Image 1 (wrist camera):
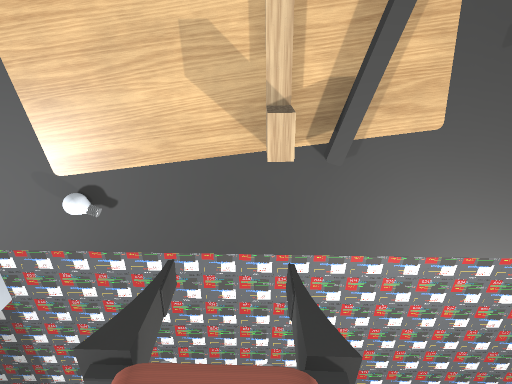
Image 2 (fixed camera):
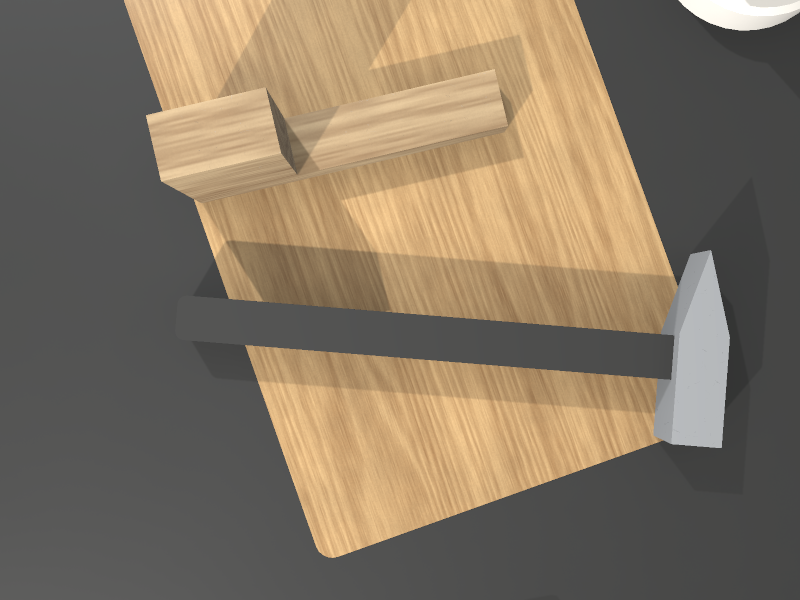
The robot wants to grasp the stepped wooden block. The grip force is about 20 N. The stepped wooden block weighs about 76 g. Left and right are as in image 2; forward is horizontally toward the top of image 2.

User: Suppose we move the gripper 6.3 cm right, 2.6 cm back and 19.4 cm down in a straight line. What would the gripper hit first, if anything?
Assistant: Nothing
